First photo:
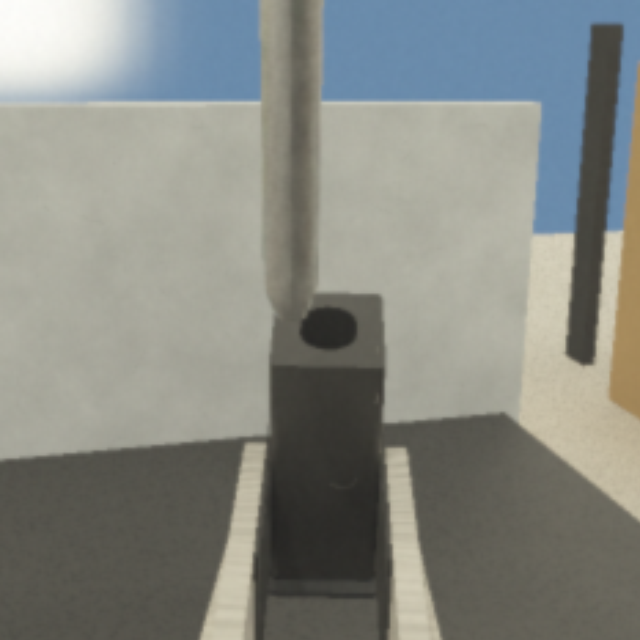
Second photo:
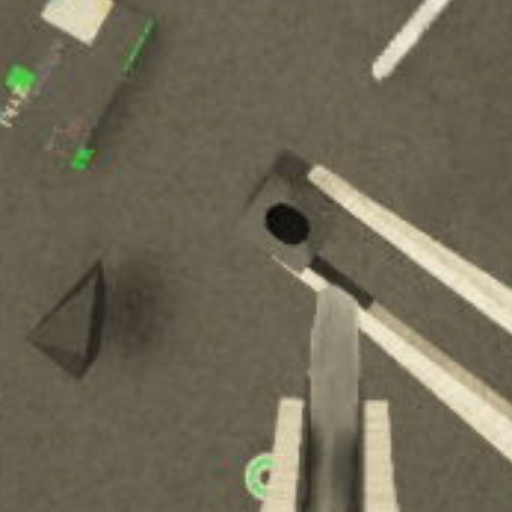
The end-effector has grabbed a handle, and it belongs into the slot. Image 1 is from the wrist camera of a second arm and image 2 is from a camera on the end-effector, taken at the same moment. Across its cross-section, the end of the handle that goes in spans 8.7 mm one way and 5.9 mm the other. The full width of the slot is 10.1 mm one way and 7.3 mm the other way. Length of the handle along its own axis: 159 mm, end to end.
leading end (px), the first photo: (290, 308)
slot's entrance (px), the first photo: (328, 327)
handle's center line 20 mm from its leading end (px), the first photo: (291, 141)
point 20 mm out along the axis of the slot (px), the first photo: (331, 188)
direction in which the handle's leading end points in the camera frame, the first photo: [-0.02, 0.86, 0.50]
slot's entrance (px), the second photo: (287, 224)
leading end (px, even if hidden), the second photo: (337, 299)
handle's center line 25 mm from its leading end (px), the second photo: (336, 331)
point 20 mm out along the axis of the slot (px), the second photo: (281, 242)
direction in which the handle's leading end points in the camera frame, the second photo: [-0.03, -0.15, 0.99]
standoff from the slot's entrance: 13.1 mm
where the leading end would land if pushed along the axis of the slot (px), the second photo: (337, 284)
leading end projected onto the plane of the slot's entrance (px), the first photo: (290, 404)
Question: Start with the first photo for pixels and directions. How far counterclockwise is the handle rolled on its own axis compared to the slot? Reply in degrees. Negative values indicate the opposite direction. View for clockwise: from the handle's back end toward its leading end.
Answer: 3
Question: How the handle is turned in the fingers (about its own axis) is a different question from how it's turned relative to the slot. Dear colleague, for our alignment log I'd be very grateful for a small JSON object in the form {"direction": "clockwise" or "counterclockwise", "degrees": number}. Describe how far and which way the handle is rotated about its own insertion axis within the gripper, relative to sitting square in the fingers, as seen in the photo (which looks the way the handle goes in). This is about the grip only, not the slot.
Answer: {"direction": "clockwise", "degrees": 31}
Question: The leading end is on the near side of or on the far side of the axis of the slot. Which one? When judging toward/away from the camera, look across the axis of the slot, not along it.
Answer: near side
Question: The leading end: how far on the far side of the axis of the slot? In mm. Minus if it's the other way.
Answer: -16.1
